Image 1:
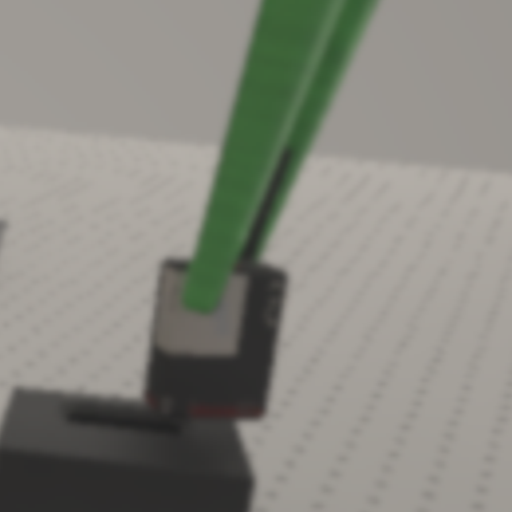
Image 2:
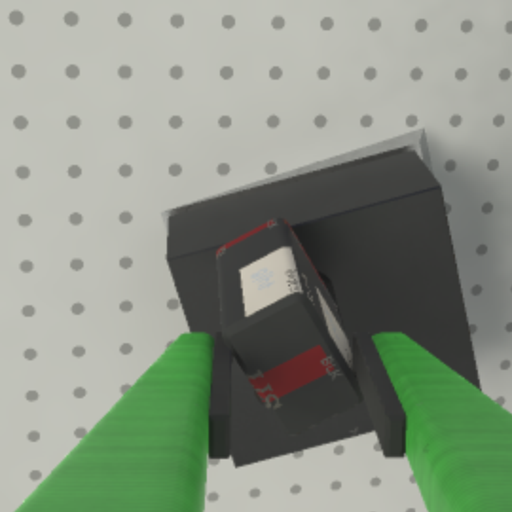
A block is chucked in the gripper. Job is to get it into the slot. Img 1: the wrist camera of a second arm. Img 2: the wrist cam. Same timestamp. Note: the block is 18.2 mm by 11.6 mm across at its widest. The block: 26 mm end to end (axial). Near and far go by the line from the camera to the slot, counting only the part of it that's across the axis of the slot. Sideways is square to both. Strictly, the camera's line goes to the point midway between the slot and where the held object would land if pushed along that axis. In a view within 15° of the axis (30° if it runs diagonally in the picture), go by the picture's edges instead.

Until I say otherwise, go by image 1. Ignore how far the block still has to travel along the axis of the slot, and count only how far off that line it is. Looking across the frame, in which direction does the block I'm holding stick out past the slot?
To the right.
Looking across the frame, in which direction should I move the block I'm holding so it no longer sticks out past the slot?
To the left.
